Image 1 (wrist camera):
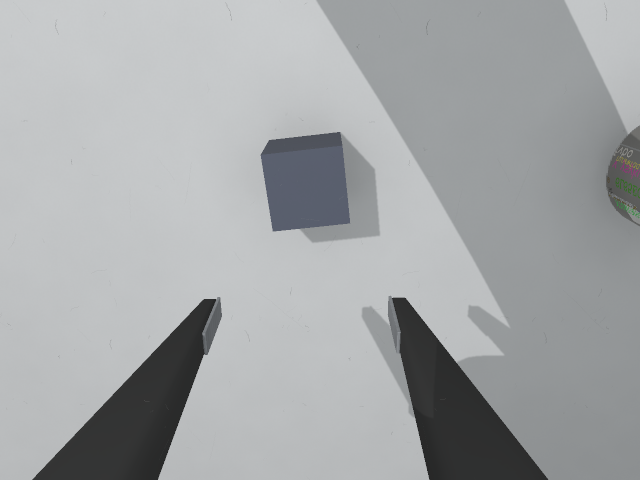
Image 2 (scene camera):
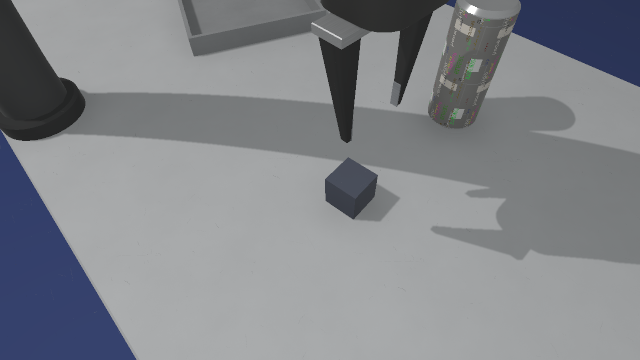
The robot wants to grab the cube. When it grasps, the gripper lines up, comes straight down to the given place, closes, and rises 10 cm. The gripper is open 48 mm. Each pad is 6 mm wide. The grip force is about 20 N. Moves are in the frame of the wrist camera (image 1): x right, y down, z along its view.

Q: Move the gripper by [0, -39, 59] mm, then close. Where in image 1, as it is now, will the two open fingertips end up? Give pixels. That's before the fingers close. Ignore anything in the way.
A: [249, 191] and [368, 189]

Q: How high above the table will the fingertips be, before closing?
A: 39 mm

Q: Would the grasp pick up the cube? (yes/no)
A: no

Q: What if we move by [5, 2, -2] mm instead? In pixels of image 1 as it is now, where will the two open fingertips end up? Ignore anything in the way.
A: [236, 315] and [405, 314]

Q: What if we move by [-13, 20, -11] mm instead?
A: [166, 388] and [345, 387]
